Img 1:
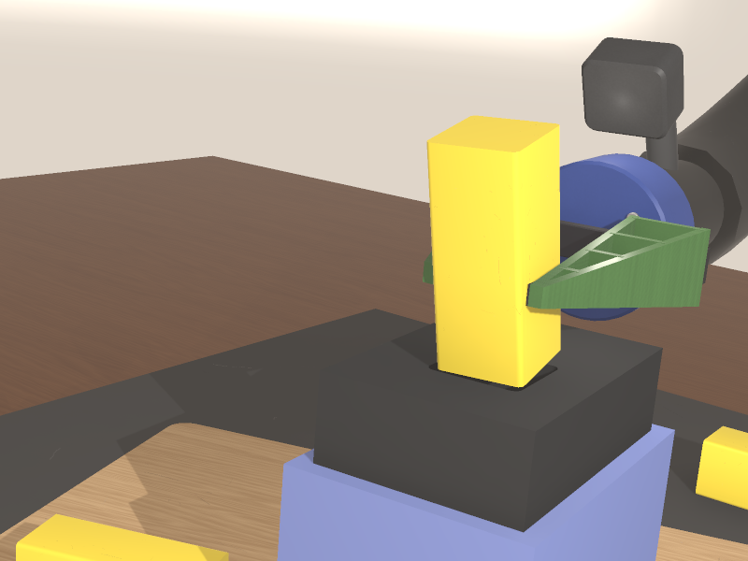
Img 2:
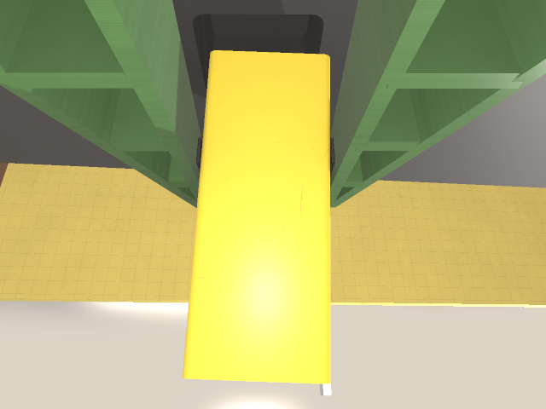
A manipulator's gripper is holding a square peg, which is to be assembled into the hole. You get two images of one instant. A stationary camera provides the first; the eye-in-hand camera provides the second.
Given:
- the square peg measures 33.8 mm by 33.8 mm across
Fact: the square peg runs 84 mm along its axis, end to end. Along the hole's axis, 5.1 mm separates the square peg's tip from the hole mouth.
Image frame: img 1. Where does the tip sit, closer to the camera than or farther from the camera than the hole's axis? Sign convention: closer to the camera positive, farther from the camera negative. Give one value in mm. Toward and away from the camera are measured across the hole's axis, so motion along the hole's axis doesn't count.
4.4
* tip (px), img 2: (269, 85)
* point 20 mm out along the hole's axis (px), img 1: (499, 315)
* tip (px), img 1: (499, 358)
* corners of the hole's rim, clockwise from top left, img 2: (190, 14), (325, 14), (310, 104), (208, 103)
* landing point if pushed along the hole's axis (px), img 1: (498, 372)
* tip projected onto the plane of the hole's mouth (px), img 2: (269, 73)
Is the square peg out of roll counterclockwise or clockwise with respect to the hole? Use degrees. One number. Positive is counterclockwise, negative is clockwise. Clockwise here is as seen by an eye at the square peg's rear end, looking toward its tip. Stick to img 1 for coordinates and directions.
0
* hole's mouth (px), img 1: (493, 367)
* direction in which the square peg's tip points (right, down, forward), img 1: [0.06, 0.92, 0.39]
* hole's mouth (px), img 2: (259, 65)
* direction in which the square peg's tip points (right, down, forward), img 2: [0.04, -0.97, 0.24]
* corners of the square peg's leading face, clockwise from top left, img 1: (435, 369), (479, 331), (562, 348), (521, 388)
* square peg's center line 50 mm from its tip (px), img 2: (263, 240)
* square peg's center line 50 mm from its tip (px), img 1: (496, 228)
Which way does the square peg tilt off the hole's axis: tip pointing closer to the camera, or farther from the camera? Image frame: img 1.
farther
